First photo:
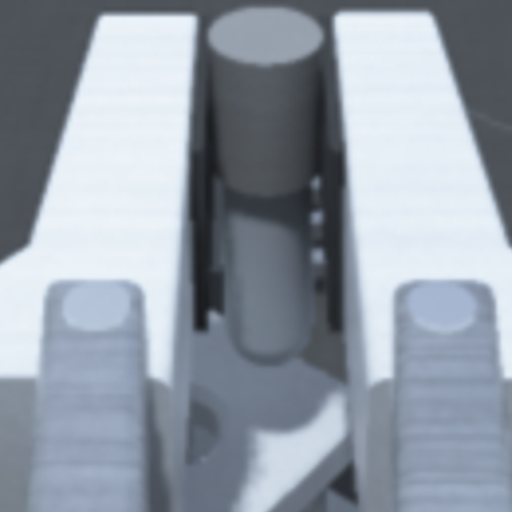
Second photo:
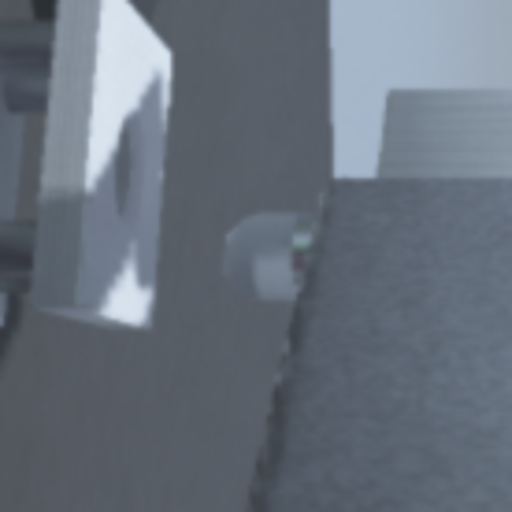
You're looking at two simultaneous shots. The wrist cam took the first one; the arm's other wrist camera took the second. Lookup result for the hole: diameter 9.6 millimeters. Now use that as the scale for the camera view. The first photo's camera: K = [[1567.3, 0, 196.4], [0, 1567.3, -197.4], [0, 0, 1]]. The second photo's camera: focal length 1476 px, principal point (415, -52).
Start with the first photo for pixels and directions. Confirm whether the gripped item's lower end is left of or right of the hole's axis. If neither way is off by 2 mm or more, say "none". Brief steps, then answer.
Tip at (268, 355), hole at (173, 422)
Gap along the axis ≈ 8.7 mm
Pushed straight in, it lands at (269, 423)
Its miss has a component of 95.9 px right
Scale that way ≈ 9.89 px/mm
Offset = 95.9 / 9.89 = 9.7 mm
=> right
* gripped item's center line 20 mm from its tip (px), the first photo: (267, 184)
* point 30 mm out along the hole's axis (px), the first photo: (163, 172)
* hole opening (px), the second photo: (129, 168)
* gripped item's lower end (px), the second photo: (223, 256)
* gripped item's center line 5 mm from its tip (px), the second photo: (273, 256)
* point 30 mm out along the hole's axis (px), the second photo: (437, 172)
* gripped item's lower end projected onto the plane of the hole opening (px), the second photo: (137, 254)
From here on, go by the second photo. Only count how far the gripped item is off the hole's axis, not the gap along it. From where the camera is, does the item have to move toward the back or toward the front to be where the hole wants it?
front
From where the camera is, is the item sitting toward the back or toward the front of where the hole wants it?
back
